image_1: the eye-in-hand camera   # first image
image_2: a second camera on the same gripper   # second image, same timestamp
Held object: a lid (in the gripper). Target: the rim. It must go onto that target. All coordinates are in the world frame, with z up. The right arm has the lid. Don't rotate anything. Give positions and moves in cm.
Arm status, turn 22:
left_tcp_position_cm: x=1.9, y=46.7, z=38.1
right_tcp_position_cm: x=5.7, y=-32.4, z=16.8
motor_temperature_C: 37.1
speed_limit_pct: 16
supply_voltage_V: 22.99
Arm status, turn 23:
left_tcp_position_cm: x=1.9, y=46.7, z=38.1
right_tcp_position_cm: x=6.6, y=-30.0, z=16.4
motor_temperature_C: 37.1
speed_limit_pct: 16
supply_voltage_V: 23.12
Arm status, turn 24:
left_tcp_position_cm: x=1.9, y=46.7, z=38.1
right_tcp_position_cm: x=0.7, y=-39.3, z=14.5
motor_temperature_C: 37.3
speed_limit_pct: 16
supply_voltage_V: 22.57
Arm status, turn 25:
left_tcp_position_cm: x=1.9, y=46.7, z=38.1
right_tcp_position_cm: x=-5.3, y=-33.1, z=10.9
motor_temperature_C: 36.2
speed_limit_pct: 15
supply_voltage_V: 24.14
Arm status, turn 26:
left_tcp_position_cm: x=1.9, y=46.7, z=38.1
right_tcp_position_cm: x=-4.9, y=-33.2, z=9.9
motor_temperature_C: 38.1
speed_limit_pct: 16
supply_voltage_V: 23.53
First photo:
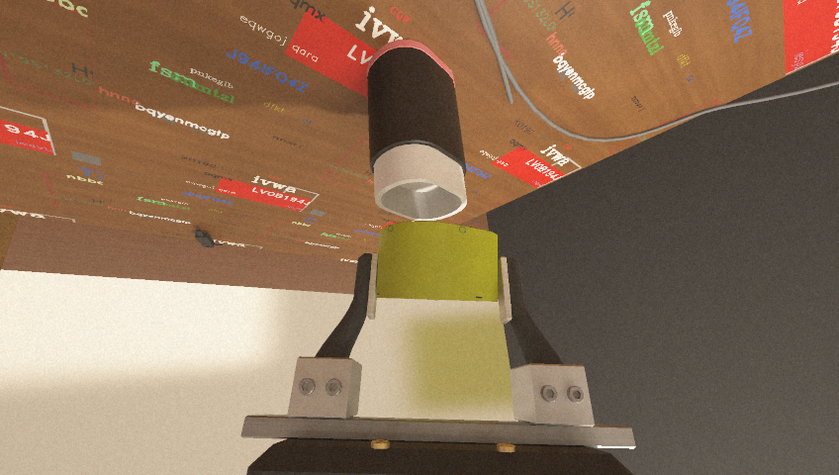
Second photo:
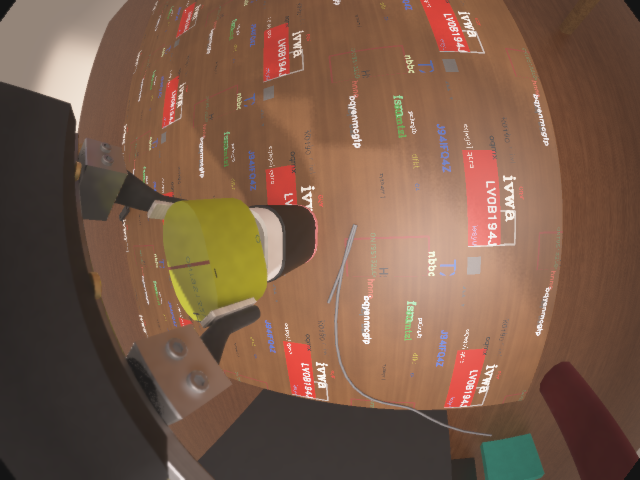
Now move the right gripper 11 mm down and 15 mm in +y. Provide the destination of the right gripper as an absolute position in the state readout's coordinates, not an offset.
x=-4.9, y=-31.7, z=8.8
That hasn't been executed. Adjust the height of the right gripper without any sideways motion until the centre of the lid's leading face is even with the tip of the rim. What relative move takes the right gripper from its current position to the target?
x=0.0, y=0.0, z=-1.9
